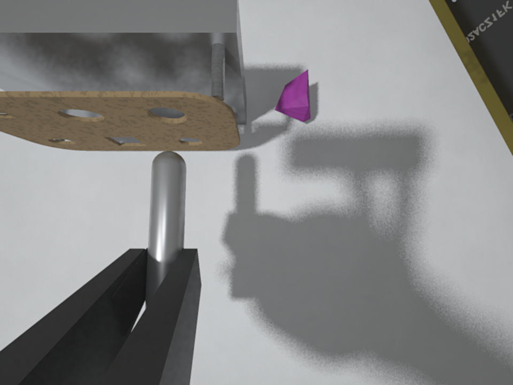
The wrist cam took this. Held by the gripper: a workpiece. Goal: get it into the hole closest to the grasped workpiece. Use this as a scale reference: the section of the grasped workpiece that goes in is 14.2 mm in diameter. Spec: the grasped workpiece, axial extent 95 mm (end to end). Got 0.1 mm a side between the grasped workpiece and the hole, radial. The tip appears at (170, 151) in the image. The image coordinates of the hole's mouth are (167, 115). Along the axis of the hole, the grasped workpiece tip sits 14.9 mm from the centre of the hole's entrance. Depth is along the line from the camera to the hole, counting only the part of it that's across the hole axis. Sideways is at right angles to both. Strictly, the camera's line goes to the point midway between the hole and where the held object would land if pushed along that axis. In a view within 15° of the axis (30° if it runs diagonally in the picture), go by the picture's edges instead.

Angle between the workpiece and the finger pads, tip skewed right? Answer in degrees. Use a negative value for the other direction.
0
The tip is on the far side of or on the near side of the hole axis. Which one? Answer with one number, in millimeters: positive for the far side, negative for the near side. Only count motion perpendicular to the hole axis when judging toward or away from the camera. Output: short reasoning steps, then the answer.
Tip at (170, 151), hole at (167, 115)
Gap along the axis ≈ 14.9 mm
Pushed straight in, it lands at (171, 118)
Its miss has a component of 2.4 px to the far side
Scale that way ≈ 0.89 px/mm
Offset = 2.4 / 0.89 = 2.7 mm
Final answer: 2.7
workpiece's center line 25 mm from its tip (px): (167, 209)
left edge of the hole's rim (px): (149, 113)
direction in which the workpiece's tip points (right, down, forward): [0.00, -0.99, 0.10]
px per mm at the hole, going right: 2.5
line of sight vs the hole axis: 68°
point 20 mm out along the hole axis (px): (165, 161)
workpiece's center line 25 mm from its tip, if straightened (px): (167, 209)
